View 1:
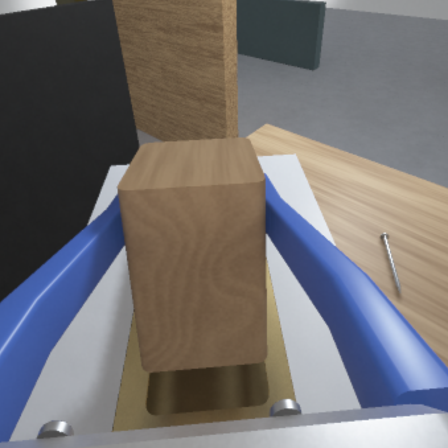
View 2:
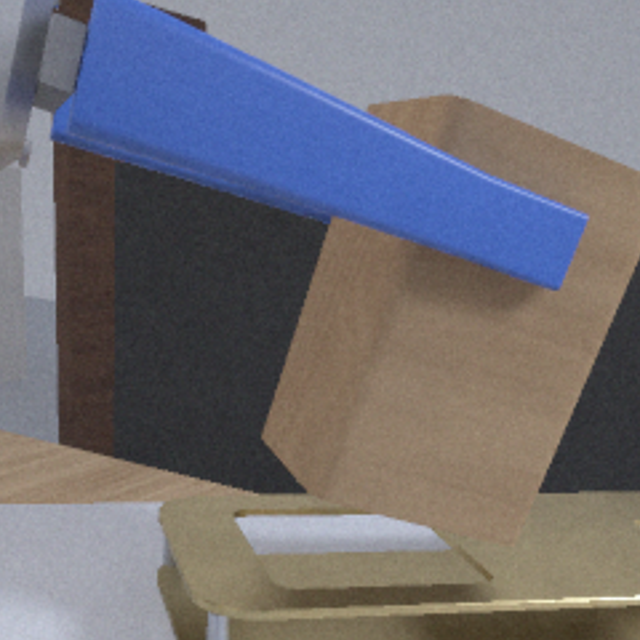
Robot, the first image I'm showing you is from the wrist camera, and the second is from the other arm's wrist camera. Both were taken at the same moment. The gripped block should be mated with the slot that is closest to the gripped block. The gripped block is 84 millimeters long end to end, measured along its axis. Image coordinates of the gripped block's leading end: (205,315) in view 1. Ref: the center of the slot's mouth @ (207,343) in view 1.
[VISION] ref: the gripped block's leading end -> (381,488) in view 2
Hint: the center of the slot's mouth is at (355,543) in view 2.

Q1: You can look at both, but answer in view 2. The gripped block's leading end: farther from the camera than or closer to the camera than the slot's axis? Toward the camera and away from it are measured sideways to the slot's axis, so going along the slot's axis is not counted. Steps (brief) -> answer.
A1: View 2: tip at (381,488), slot at (355,543)
View 1: tip at (205,315), slot at (207,343)
Let g be the gap along the axis, d the offset away from view 2's camera, and s the offset to the right in view 2
s ≈ 5.0 mm
In view 2 it looks 14.6 mm out along the axis: 0.94 g + 0.34 d = 14.6
In view 1 it looks 0.5 mm across the axis (right is positive): -0.89 d + 0.45 s = 0.5
Solving: g = 14.8 mm, d = 2.0 mm
Final answer: Farther

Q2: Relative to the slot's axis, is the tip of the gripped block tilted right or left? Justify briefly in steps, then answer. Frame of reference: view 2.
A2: Tip at (381,488)
50 mm back along its center line: (454,292)
If it were straight, that would be at (406,283)
The difference has a component of 49.2 px right
At about 4.29 px/mm, that's 49.2 / 4.29 = 11.5 mm
Its upper end leans asin(11.5 / 50) = 13° that way, so its tip points left
Final answer: Left

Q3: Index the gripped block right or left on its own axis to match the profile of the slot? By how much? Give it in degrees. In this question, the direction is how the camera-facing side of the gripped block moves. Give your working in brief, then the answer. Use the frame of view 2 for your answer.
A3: Across its tip, its midline runs from (282,463) to (472,512)
Matched to the slot, that would run from (282,463) to (472,512)
So it's rolled about 0°
Final answer: 0°

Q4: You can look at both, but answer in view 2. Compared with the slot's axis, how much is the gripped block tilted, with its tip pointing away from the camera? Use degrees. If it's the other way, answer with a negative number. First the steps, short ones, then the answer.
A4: If it were straight, the gripped block would be seen about 73° from end-on
It's seen about 79° from end-on
Its upper end leans 79 - 73 = 6° farther from the camera, so its tip points closer to the camera
Final answer: -6

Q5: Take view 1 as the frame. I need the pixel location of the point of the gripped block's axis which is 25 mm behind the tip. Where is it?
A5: (202,273)

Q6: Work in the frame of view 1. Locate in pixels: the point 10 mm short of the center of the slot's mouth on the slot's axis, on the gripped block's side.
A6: (205,331)

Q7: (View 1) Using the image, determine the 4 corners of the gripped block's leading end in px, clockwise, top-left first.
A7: (157,280), (252,273), (269,362), (139,373)

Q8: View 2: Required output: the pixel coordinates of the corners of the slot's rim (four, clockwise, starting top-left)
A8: (228,509), (415,507), (501,582), (277,589)

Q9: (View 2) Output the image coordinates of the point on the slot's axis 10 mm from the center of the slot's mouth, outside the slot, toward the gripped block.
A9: (359,506)

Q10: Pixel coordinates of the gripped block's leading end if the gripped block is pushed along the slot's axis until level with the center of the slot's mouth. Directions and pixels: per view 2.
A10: (374,542)

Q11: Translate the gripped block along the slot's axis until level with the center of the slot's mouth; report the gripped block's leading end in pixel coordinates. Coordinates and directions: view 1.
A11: (206,332)
